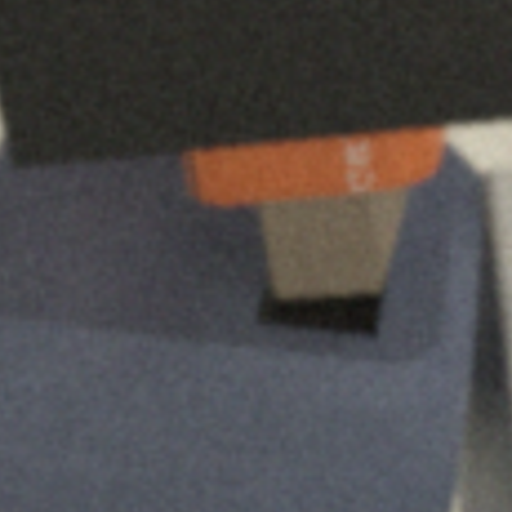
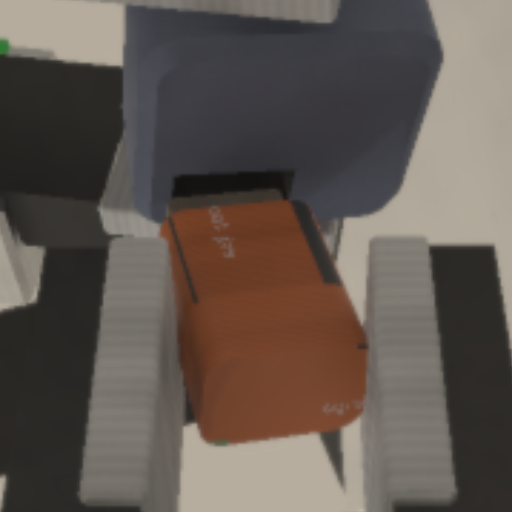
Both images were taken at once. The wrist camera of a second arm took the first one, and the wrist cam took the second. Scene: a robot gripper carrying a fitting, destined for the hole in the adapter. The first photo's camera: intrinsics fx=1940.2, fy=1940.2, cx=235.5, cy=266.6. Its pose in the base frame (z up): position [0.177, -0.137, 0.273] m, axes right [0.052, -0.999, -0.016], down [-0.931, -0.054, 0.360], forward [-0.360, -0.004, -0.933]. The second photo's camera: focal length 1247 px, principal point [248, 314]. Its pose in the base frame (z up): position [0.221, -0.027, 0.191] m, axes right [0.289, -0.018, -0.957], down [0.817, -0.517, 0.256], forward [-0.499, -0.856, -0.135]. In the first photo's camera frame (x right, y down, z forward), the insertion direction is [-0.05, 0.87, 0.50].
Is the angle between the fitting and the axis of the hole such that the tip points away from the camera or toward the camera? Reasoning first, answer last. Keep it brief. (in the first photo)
If it were straight, the fitting would be seen about 61° from end-on
It's seen about 67° from end-on
Its back end leans 67 - 61 = 6° away from the camera, so its tip points toward the camera
Final answer: Toward
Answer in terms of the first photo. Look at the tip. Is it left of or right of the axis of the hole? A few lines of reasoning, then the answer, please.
Tip at [345, 246], hole at [329, 268]
Gap along the axis ≈ 2.4 mm
Pushed straight in, it lands at [342, 283]
Its miss has a component of 14.4 px right
Scale that way ≈ 17.79 px/mm
Offset = 14.4 / 17.79 = 0.8 mm
Final answer: Right
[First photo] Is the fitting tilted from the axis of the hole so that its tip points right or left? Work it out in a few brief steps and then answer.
Tip at [345, 246]
10 mm back along its center line: [318, 75]
If it were straight, that would be at [360, 81]
The difference has a component of 41.6 px left
At about 18.88 px/mm, that's 41.6 / 18.88 = 2.2 mm
Its back end leans asin(2.2 / 10) = 13° that way, so its tip points right
Final answer: Right
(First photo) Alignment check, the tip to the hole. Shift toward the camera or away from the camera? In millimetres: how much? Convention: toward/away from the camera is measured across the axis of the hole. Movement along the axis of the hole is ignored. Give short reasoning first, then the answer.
The first photo: tip at [345, 246], hole at [329, 268]
The second photo: tip at [220, 212], hole at [232, 190]
Let g be the gap along the axis, d the offset away from the first photo's camera, and s the offset to the right in the first photo
s ≈ 0.8 mm
In the first photo it looks 1.2 mm out along the axis: 0.87 g + 0.49 d = 1.2
In the second photo it looks -1.7 mm across the axis (right is positive): 0.99 d - 0.14 s = -1.7
Solving: g = 2.3 mm, d = -1.6 mm
Final answer: 1.6 mm away
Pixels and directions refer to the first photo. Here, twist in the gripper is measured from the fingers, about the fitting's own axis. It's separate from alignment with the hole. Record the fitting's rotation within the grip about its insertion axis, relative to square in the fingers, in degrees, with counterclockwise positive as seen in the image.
-7°
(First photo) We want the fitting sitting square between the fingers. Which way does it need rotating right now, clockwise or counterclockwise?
It needs rotating counterclockwise, by 7°.
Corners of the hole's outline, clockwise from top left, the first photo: [286, 205], [396, 217], [377, 338], [254, 324]
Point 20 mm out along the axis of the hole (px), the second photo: [257, 339]
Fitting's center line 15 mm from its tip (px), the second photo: [253, 302]
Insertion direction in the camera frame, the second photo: [-0.14, -0.85, 0.51]
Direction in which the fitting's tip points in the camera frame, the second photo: [-0.24, -0.70, 0.68]
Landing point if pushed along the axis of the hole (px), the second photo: [218, 195]
